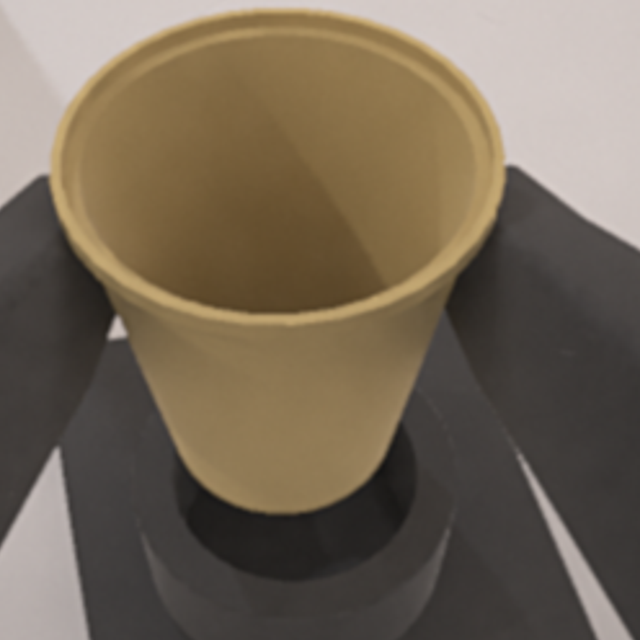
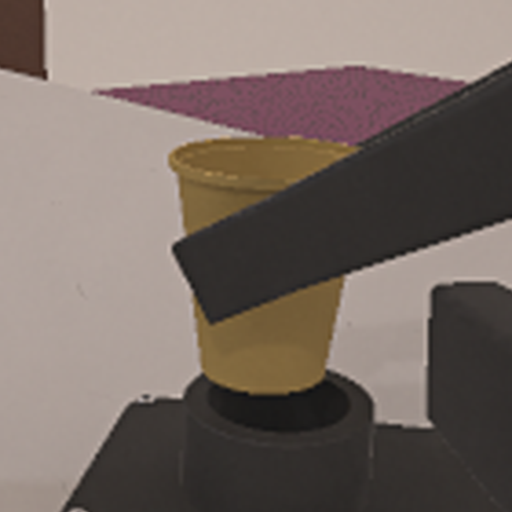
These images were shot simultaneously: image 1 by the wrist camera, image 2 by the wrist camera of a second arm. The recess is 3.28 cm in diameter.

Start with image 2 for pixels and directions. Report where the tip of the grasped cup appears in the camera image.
(262, 366)
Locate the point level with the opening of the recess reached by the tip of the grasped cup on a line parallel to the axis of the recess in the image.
(261, 397)
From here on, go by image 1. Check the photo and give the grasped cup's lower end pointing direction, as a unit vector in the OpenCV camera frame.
[0.02, 0.73, 0.68]
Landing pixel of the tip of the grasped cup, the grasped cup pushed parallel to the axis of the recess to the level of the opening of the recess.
(283, 447)
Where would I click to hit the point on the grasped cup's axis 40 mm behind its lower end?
(278, 204)
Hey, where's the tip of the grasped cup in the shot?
(282, 416)
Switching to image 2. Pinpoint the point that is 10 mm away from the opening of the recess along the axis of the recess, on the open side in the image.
(279, 358)
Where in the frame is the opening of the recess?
(278, 398)
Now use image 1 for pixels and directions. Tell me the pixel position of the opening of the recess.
(294, 469)
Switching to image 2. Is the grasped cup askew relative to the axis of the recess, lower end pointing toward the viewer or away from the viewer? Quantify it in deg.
0°
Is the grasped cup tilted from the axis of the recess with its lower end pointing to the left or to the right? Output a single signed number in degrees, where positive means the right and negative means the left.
0
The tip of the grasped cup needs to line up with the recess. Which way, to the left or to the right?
Right
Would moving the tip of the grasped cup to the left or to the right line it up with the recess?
Right
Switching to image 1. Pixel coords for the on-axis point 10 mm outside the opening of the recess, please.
(294, 431)
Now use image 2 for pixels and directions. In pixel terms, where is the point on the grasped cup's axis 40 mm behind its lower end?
(269, 195)
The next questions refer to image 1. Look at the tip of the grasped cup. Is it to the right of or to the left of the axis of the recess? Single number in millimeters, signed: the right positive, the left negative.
-1.4
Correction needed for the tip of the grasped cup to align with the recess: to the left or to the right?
Right
